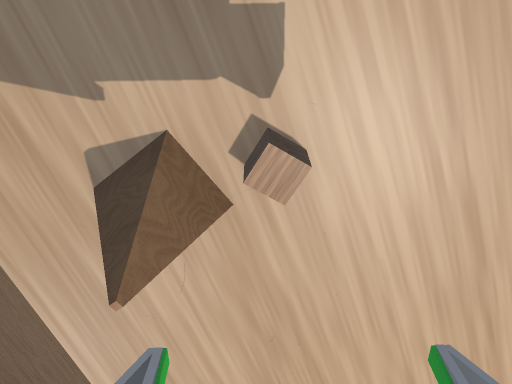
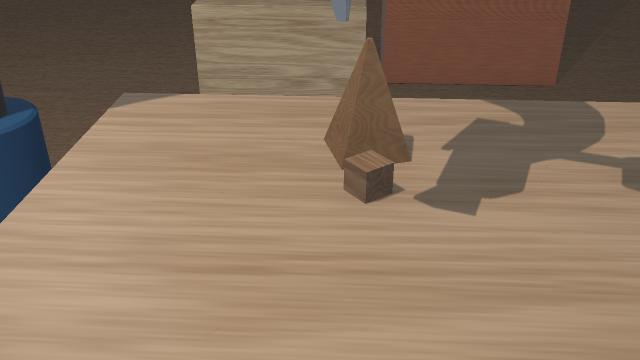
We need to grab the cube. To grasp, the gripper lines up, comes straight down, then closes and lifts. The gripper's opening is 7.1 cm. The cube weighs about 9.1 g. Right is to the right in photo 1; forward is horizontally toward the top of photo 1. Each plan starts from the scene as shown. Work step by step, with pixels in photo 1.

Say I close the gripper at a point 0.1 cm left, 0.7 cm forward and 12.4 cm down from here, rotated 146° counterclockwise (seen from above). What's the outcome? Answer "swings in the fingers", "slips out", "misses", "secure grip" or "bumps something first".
Open fingertips: [218, 124] and [329, 192]
Their height above the table: 0.7 cm
Way in: clear.
The fingers overlap it by 1.8 cm from their tips.
Width at the pads: 2.4 cm
Once gripped, the pads press on it head-on.
Weight: about 9.1 g
Center of mass: [276, 165], 0.1 cm horizontally from the middle of where it's gripped
The pads can hold that.
Answer: secure grip

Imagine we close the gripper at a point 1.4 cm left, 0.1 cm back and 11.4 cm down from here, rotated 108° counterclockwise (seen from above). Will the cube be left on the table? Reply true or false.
Open fingertips: [228, 118] and [271, 237]
Their height above the table: 1.7 cm
Way in: clear.
The fingers overlap it by 0.8 cm from their tips.
They only catch its edge, so the first finger pushes it aside.
Answer: true

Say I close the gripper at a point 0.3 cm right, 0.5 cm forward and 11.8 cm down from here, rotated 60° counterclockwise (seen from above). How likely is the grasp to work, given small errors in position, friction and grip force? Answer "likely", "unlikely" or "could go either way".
Open fingertips: [250, 219] and [321, 110]
Their height above the table: 1.3 cm
Way in: clear.
The fingers overlap it by 1.2 cm from their tips.
Width at the pads: 2.4 cm
Once gripped, the pads press on it head-on.
Weight: about 9.1 g
Center of mass: [276, 165], 0.4 cm horizontally from the middle of where it's gripped
The pads can hold that.
Answer: likely

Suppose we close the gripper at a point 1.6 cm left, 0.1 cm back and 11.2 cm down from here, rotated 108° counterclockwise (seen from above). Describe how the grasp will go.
Open fingertips: [223, 120] and [268, 239]
Their height above the table: 1.9 cm
Way in: clear.
The fingers overlap it by 0.5 cm from their tips.
They meet a corner or a slope.
That's too steep for friction to hold.
Answer: It slips out as the fingers close.

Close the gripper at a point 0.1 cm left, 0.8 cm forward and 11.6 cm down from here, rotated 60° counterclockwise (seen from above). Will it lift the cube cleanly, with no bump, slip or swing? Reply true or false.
Open fingertips: [243, 217] and [315, 105]
Their height above the table: 1.5 cm
Way in: clear.
The fingers overlap it by 1.0 cm from their tips.
Width at the pads: 2.4 cm
Once gripped, the pads press on it head-on.
Weight: about 9.1 g
Center of mass: [276, 165], 0.0 cm horizontally from the middle of where it's gripped
The pads can hold that.
Answer: true
